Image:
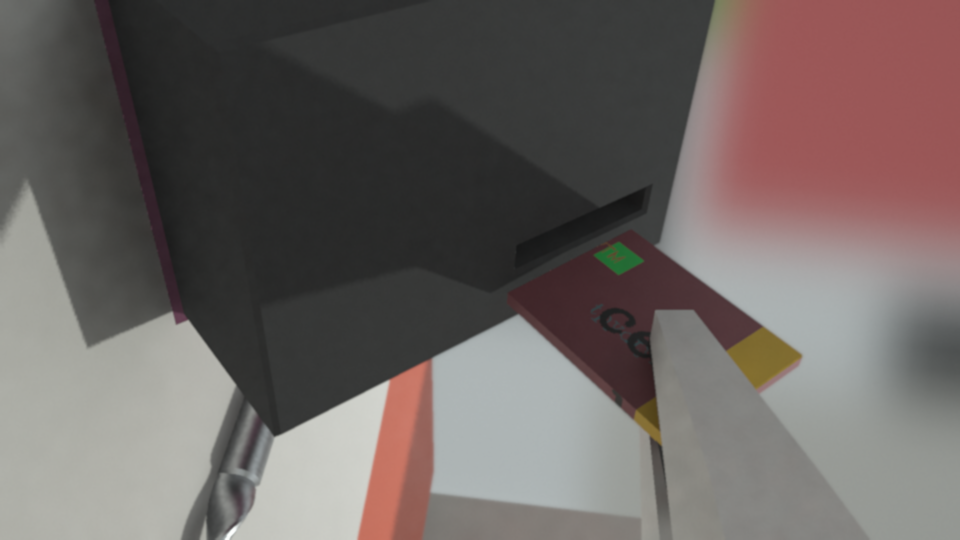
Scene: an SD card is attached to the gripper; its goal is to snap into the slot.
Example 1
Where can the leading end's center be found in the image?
[570, 264]

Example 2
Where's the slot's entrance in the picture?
[586, 228]

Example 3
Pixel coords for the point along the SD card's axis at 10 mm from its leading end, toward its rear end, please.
[618, 302]

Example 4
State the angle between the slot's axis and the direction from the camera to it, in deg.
58

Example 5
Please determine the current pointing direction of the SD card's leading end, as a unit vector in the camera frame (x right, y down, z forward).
[-0.60, -0.55, 0.59]

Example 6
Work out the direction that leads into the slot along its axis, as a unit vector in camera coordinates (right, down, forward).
[-0.62, -0.52, 0.59]

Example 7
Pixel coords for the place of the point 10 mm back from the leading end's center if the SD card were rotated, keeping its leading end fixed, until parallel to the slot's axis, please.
[619, 300]

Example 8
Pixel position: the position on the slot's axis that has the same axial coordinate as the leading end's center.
[594, 234]

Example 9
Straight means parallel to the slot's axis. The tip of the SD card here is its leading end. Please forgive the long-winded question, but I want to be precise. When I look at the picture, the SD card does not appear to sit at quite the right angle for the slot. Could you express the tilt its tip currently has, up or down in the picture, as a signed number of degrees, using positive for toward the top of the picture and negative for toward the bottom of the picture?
+2°

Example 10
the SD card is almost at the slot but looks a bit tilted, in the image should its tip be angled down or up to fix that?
its tip should be angled down.

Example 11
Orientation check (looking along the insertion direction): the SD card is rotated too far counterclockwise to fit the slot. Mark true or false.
True

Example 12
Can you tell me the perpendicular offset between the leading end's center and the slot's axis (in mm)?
5.6
